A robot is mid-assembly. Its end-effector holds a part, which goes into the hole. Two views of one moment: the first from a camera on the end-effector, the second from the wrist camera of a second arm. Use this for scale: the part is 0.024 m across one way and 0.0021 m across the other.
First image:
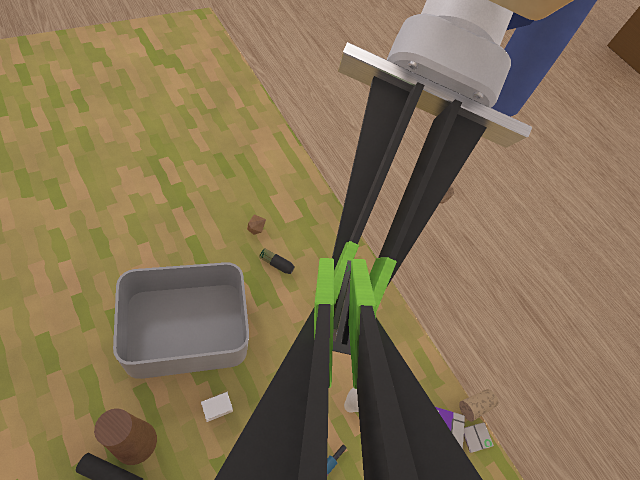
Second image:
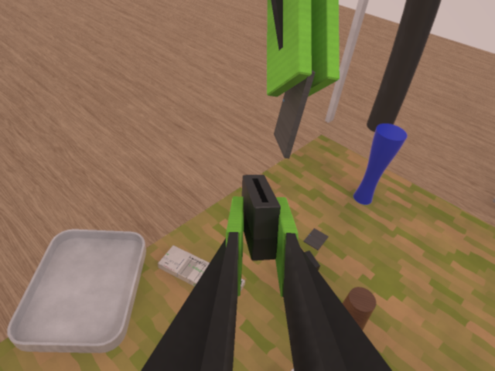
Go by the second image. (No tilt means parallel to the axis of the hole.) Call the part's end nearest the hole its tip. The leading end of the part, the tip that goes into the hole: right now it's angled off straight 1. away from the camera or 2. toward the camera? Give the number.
1
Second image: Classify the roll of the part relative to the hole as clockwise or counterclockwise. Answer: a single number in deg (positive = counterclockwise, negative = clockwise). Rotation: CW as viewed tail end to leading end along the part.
-3
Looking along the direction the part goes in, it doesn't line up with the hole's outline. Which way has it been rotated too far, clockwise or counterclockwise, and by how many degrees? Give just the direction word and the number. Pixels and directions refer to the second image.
clockwise 3
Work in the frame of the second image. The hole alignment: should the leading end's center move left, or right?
left
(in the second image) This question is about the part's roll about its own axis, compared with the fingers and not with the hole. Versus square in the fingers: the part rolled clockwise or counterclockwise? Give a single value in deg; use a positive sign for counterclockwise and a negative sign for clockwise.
-12
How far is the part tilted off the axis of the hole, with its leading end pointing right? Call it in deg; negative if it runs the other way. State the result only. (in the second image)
-10
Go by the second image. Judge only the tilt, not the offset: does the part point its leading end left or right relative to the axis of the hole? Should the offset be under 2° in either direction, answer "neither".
left
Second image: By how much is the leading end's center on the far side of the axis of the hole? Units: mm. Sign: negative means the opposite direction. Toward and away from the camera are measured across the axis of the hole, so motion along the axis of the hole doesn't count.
2.3
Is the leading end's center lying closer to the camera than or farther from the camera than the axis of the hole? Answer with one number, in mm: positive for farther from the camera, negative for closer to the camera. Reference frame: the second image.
2.3
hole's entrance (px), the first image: (349, 316)
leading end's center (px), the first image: (339, 311)
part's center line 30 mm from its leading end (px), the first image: (342, 295)
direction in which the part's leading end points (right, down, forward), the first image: [0.01, 0.34, 0.94]
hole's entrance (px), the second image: (259, 188)
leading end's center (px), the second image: (280, 145)
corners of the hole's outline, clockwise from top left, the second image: (252, 177), (257, 177), (269, 202), (262, 202)
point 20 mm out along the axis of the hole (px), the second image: (262, 142)
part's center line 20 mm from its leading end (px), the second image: (294, 97)
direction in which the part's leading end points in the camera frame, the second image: [-0.21, 0.86, 0.47]
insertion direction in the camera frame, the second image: [-0.04, 0.91, 0.41]
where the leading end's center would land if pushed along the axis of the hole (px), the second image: (277, 187)
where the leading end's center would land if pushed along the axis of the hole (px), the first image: (332, 314)
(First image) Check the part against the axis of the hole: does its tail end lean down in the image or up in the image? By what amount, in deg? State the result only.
up, 8°
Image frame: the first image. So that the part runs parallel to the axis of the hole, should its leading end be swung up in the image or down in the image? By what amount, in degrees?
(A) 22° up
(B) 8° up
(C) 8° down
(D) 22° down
B
